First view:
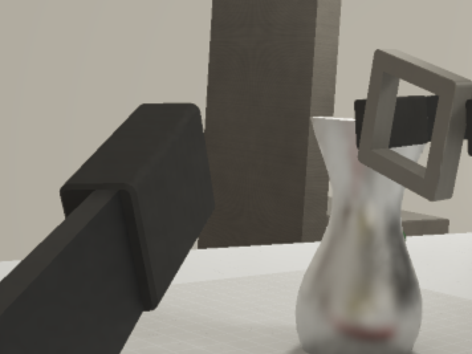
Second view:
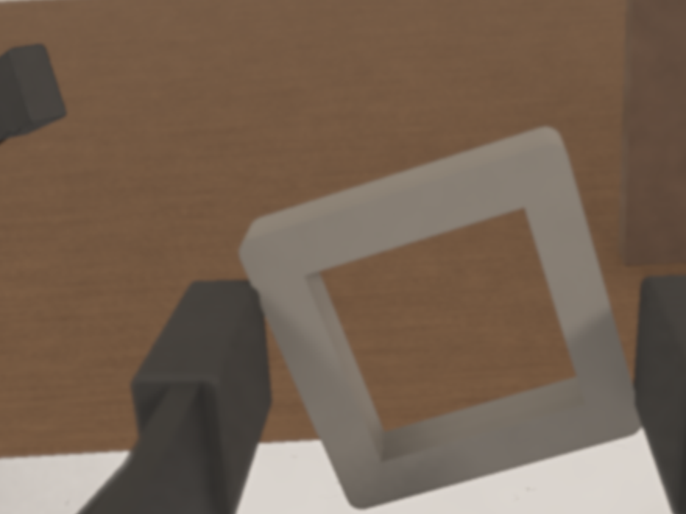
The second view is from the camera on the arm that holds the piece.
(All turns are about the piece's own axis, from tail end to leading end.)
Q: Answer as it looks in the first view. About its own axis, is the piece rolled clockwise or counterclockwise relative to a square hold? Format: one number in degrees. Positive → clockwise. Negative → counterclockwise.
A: 17
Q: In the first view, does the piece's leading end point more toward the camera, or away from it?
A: toward
